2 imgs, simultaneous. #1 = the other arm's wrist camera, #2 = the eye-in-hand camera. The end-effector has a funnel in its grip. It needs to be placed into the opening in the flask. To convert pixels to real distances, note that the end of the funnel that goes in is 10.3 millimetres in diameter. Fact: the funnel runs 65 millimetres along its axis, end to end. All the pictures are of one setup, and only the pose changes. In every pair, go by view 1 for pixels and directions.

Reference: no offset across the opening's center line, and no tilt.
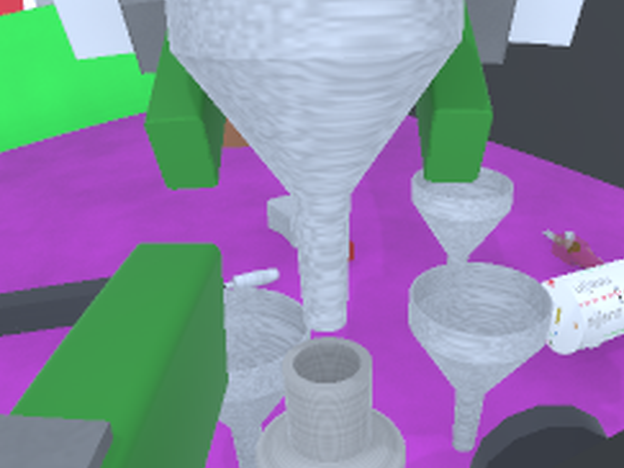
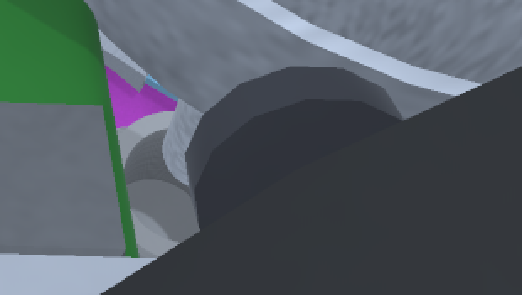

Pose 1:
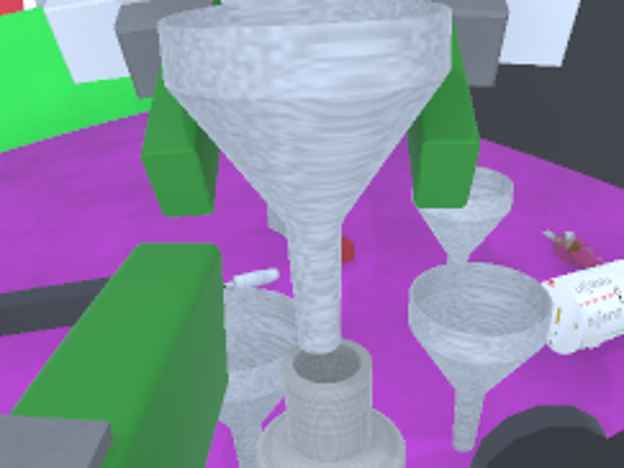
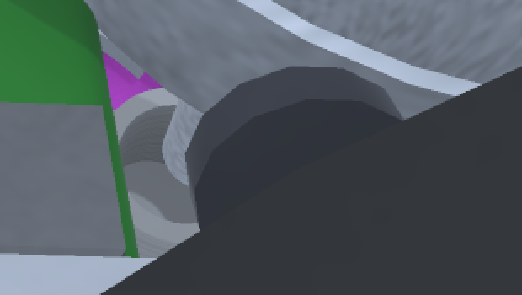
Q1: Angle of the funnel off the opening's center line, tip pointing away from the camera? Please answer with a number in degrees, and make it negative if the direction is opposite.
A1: 0
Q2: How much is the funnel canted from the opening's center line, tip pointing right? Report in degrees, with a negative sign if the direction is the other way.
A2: 0
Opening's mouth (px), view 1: (327, 362)

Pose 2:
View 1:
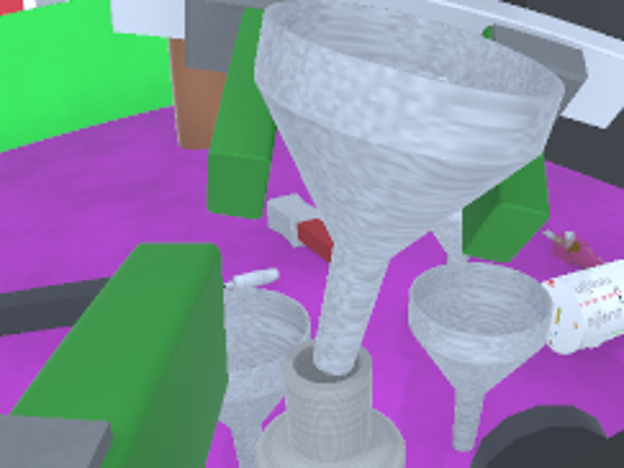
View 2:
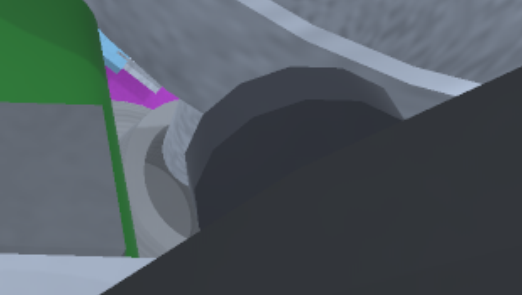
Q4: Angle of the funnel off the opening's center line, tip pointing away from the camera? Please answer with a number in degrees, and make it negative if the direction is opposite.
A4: 5
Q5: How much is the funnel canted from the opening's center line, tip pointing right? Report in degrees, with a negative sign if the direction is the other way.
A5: -13
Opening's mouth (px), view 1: (327, 362)
